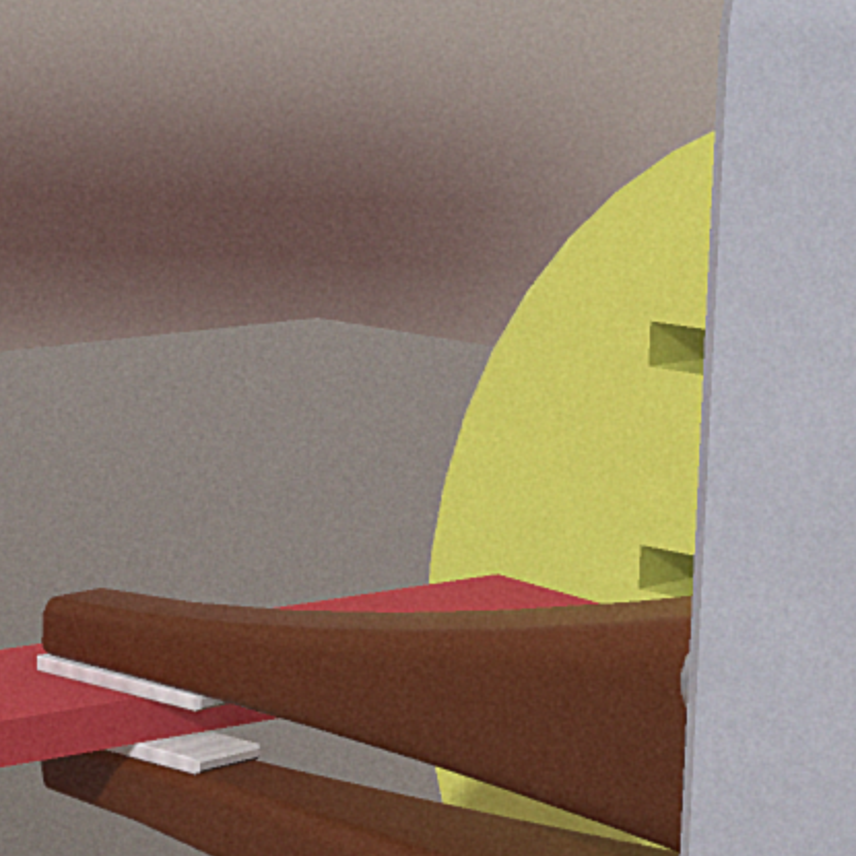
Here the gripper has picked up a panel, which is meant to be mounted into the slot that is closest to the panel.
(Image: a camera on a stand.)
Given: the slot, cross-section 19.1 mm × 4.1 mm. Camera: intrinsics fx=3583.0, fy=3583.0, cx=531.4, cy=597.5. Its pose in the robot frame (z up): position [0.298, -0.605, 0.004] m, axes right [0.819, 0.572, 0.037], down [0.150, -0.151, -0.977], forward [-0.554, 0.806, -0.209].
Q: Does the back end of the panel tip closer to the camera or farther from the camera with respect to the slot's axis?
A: farther
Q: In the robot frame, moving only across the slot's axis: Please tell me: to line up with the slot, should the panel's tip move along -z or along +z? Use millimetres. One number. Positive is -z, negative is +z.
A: 0
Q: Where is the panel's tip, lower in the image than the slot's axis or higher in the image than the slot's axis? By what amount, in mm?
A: 0 mm
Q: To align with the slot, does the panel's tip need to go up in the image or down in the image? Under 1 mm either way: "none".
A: none
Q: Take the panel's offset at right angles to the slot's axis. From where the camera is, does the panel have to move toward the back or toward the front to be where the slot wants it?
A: front
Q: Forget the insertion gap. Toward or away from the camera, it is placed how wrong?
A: Too far away from the camera
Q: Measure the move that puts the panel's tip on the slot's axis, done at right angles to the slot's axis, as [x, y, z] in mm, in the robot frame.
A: [1.6, -0.2, 0.1]
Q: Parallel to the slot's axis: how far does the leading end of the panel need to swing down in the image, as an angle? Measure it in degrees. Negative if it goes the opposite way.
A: -2
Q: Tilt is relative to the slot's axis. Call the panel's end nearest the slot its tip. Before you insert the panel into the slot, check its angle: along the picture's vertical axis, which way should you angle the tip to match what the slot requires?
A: Up
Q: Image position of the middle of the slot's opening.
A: [724, 584]
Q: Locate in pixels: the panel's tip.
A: [568, 613]
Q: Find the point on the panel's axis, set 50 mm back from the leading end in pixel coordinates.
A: [64, 695]
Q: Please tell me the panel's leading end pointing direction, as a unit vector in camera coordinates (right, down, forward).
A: [0.77, -0.12, 0.63]
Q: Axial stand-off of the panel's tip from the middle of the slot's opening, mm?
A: 20 mm
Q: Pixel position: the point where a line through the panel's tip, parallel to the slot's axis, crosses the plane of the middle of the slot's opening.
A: [709, 582]
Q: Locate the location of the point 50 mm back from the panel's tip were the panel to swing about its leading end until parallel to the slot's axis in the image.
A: [135, 707]
